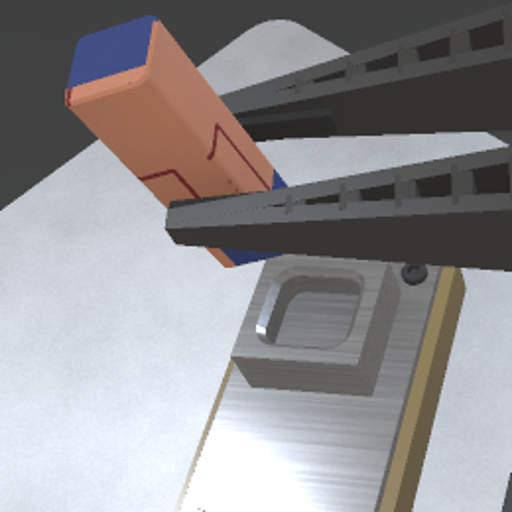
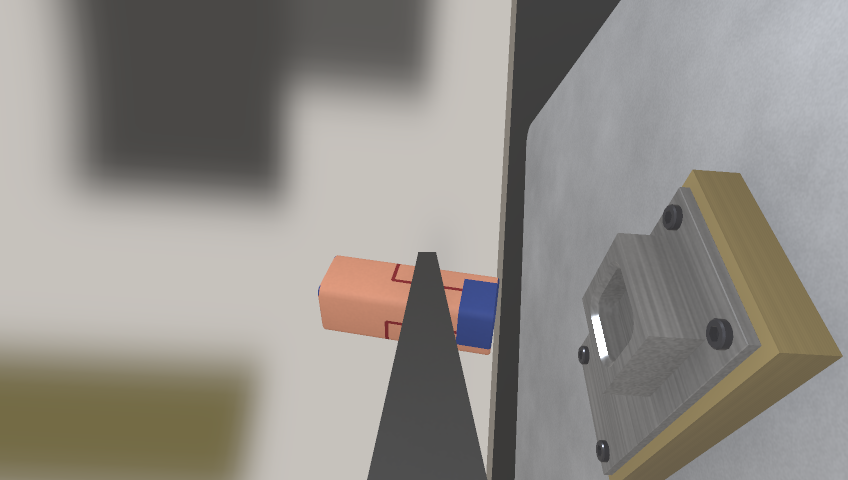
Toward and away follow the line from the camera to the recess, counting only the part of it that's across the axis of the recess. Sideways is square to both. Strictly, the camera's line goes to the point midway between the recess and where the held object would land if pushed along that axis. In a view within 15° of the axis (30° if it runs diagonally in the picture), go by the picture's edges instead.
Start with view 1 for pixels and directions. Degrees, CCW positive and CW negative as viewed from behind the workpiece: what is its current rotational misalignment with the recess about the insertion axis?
11°
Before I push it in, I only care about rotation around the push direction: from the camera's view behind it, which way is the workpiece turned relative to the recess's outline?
Counterclockwise
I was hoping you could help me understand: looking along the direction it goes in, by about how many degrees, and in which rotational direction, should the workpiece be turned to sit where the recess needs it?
11° clockwise
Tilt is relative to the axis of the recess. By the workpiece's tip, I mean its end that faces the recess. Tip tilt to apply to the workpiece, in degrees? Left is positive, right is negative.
+11°
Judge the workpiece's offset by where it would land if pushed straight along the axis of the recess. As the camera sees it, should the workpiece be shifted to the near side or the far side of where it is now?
the far side
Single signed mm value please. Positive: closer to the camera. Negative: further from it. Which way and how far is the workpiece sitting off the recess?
3.3
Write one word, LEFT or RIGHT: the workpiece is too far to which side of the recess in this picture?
LEFT
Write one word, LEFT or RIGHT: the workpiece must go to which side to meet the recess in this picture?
RIGHT
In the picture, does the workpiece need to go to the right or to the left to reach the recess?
It needs to go to the right.
